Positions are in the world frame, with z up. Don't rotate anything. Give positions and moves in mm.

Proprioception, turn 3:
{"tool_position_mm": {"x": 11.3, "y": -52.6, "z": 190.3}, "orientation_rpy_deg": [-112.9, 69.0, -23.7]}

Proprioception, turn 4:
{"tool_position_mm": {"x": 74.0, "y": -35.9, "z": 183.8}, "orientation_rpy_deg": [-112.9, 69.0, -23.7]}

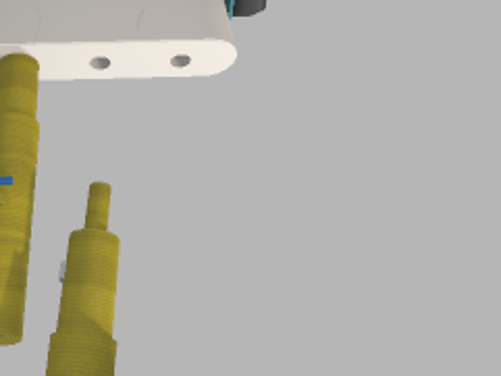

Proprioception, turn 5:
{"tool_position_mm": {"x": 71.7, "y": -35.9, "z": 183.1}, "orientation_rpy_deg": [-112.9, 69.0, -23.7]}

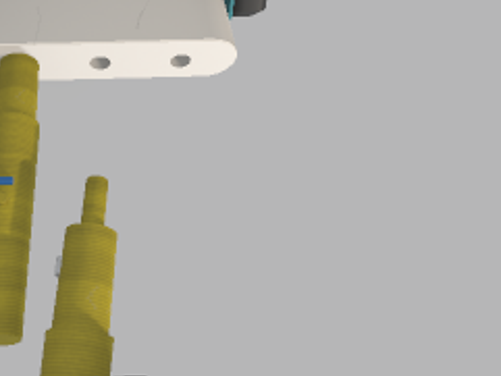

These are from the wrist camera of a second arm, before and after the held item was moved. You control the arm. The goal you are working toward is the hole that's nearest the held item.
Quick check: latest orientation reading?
[-112.9, 69.0, -23.7]
